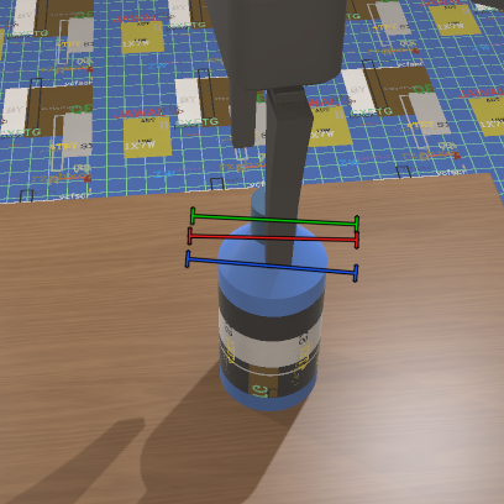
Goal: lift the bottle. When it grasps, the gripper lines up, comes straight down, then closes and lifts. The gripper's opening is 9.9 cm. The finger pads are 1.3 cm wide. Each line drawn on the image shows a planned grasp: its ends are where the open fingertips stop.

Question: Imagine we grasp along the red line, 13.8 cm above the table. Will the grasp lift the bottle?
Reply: Yes
